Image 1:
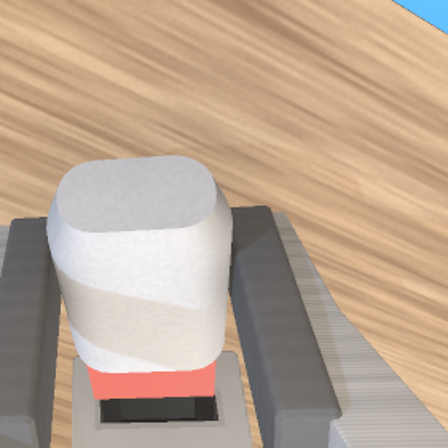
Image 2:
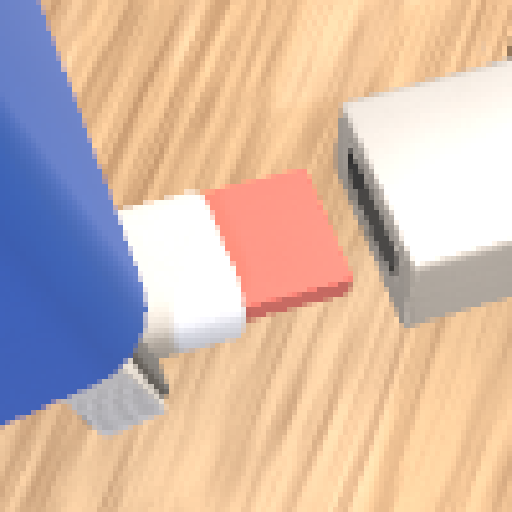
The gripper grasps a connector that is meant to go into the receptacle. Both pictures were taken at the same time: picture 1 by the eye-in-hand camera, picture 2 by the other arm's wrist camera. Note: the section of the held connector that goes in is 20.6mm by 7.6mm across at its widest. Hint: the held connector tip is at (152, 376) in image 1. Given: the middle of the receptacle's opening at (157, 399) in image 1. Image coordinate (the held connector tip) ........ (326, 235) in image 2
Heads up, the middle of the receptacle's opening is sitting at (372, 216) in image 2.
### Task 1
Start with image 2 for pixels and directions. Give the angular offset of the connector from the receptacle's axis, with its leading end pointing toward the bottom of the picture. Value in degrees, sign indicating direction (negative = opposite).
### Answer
+1
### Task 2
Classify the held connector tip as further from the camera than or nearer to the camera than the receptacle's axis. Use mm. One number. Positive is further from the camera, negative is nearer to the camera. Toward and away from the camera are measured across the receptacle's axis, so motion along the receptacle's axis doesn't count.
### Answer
+0.4
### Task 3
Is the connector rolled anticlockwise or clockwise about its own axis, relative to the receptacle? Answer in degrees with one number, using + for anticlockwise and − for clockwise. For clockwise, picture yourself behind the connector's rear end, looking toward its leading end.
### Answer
0
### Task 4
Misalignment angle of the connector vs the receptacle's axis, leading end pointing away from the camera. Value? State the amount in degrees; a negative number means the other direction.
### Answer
+3
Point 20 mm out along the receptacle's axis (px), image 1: (154, 345)
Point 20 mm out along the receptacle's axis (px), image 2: (248, 251)
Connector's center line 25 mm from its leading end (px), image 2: (170, 276)
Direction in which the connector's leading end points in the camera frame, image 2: [0.95, -0.26, 0.20]
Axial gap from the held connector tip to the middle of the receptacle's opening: 7.6 mm
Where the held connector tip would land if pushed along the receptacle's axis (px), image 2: (373, 222)
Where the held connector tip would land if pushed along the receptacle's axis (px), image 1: (153, 395)
